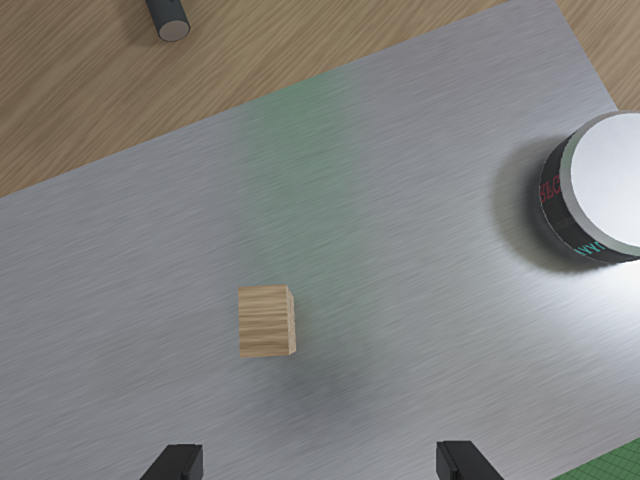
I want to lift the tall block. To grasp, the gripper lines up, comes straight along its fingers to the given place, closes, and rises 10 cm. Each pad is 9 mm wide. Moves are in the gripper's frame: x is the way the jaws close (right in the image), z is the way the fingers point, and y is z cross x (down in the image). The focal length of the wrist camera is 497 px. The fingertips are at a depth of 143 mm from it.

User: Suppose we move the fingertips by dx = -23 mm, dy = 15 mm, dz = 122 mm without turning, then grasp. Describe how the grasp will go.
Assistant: The fingers miss it, and close on air.

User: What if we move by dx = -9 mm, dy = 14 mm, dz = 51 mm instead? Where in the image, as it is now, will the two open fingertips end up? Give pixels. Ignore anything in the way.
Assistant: (211, 428) and (382, 426)

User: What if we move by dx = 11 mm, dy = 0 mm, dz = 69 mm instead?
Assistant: (266, 377) and (423, 375)
